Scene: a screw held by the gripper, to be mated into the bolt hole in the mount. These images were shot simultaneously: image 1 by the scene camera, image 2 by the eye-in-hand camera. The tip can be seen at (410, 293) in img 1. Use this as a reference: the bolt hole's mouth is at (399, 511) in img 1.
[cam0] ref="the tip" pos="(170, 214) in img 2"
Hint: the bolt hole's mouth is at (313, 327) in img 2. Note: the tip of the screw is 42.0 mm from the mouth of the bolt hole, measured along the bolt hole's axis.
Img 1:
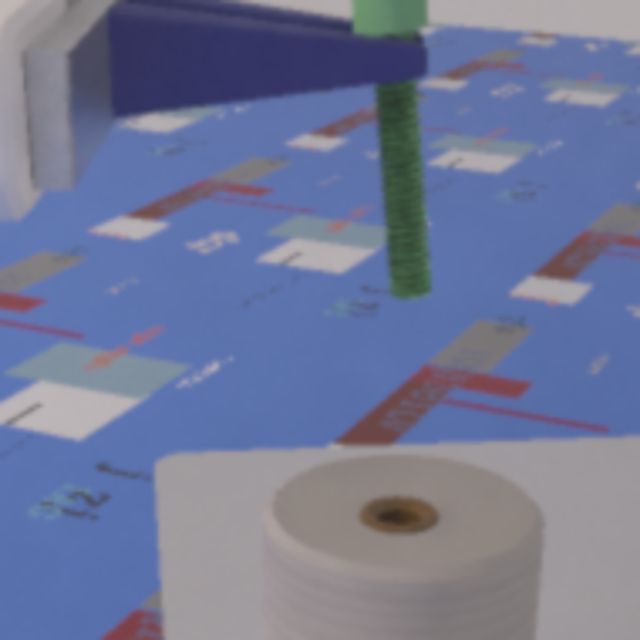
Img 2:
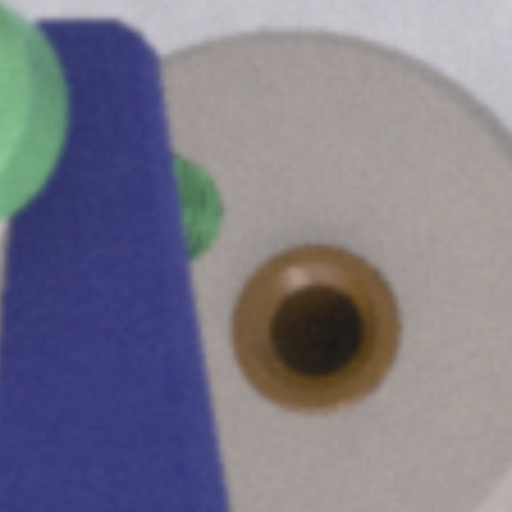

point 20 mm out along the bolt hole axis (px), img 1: (402, 413)
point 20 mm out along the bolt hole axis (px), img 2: (266, 284)
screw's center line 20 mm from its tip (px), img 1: (402, 180)
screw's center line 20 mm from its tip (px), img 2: (89, 177)
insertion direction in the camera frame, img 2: [0.00, 0.27, 0.96]
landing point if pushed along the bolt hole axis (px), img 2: (288, 318)
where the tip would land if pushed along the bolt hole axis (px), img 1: (402, 506)

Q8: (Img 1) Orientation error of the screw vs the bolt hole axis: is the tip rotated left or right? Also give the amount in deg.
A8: 6 degrees right

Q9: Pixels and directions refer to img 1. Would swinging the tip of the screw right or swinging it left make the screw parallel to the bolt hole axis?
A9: left

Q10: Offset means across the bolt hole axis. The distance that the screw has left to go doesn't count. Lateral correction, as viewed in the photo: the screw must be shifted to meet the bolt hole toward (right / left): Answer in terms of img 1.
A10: Left

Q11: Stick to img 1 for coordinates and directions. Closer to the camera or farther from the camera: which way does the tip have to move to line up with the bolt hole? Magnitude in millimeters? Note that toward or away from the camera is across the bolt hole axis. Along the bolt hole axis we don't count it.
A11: 2.3 mm closer

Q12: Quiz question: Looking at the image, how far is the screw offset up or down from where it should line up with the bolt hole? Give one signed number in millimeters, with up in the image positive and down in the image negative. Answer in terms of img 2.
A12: +0.7 mm

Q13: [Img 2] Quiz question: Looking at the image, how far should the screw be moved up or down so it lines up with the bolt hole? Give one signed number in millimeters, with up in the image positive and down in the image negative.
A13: -0.7 mm
